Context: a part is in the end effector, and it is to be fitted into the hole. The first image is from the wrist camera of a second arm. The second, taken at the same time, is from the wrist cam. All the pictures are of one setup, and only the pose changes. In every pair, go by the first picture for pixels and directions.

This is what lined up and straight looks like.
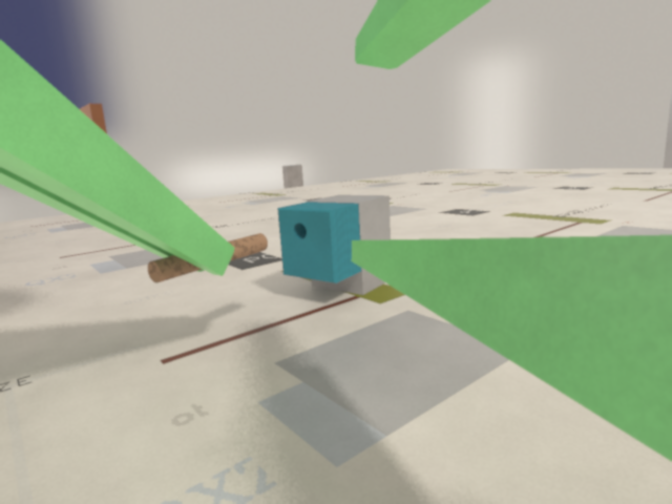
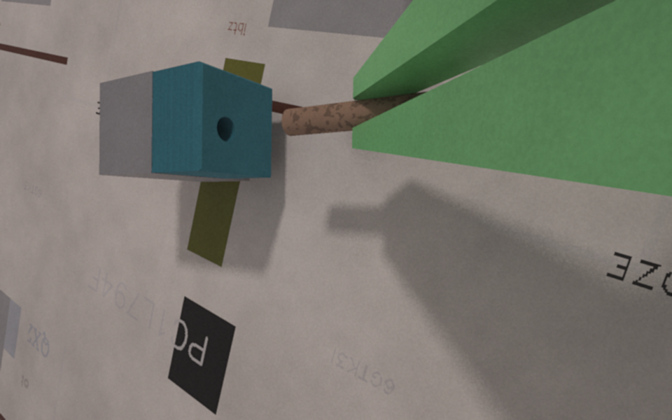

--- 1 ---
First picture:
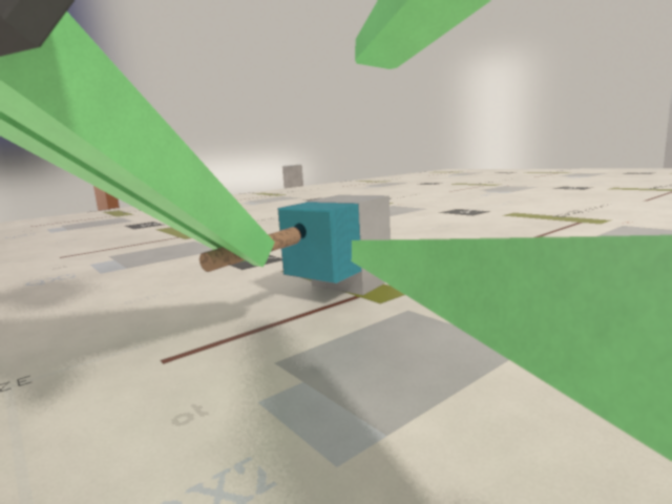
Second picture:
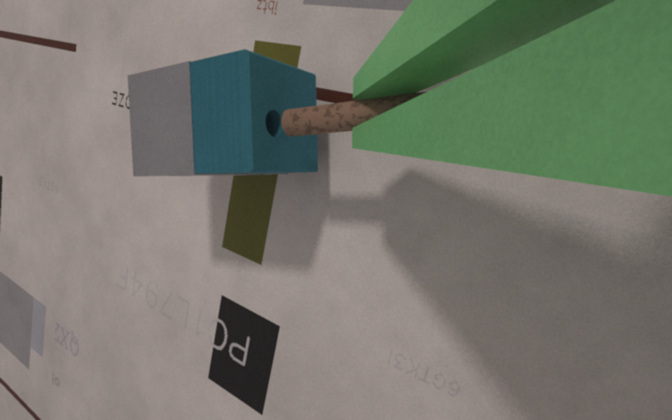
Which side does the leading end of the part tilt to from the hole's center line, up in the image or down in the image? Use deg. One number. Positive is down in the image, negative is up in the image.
-1
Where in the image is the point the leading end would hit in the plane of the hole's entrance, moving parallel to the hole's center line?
x=300, y=233
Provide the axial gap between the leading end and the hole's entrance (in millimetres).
4.8 mm
